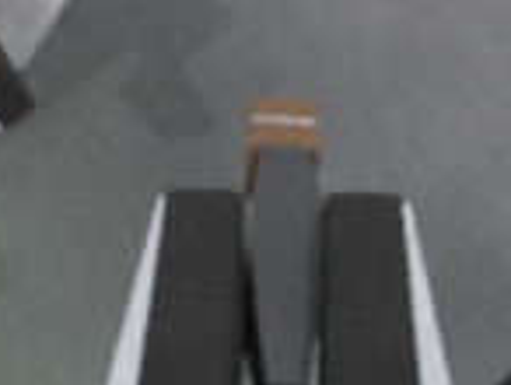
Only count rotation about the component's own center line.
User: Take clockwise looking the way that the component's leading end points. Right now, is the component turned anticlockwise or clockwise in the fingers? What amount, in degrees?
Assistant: 4° clockwise
